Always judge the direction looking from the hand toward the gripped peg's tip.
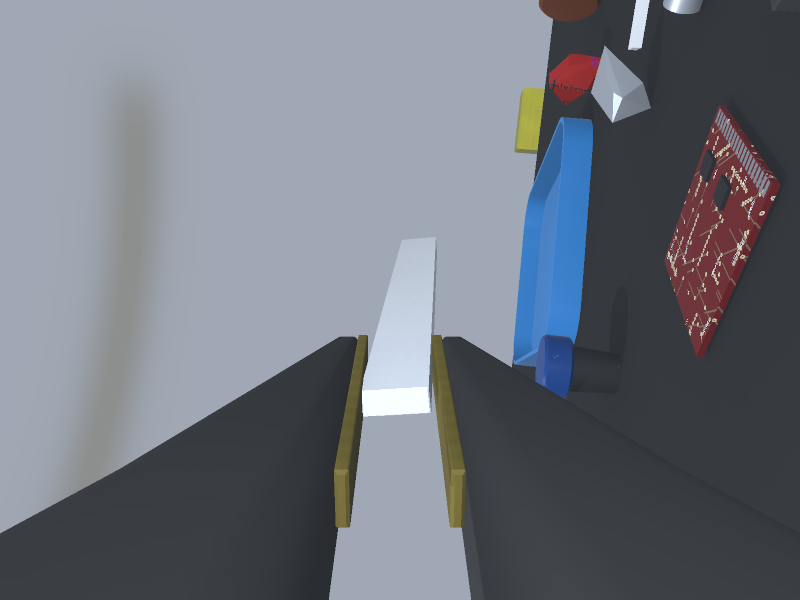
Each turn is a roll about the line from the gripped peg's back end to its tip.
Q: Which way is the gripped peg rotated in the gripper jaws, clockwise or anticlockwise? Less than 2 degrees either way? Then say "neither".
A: Anticlockwise

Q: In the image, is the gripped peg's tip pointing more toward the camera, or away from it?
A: Away
